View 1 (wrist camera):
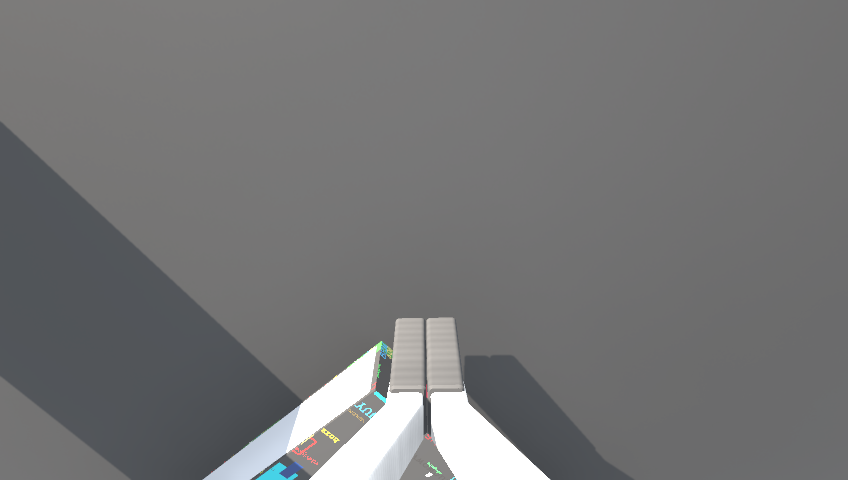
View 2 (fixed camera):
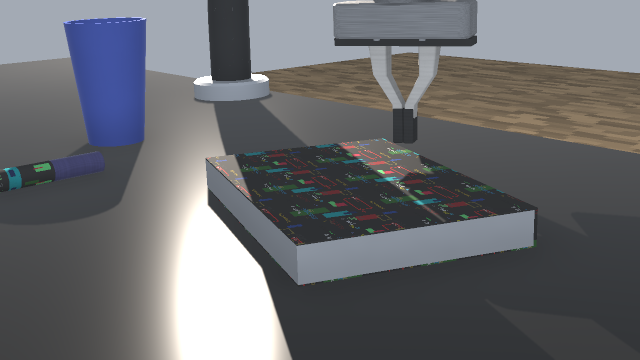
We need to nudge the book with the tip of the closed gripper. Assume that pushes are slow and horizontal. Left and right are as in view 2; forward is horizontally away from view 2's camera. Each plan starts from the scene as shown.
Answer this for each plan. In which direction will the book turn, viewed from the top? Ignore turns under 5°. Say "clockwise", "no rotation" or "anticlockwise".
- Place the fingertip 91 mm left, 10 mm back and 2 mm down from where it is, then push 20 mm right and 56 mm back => no rotation
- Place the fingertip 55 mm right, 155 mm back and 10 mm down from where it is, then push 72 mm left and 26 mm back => clockwise
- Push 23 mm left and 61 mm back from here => anticlockwise
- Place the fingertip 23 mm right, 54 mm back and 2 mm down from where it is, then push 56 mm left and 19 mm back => anticlockwise
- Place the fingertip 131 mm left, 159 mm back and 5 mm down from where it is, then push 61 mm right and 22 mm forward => no rotation
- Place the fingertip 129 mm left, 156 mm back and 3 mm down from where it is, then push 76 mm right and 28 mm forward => no rotation
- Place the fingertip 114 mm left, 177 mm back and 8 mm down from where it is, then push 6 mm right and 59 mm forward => clockwise
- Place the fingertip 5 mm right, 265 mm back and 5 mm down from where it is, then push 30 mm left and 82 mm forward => no rotation
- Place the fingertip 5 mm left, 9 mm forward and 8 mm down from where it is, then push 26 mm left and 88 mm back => anticlockwise
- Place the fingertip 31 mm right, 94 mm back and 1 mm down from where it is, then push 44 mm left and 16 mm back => no rotation
